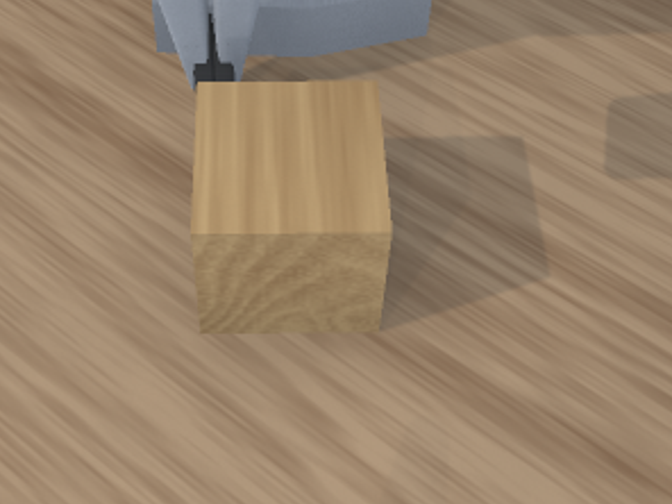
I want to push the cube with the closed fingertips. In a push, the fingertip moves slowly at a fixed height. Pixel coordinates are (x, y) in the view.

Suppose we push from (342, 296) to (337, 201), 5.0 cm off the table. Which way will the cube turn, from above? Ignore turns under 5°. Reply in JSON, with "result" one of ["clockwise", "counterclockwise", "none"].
{"result": "counterclockwise"}
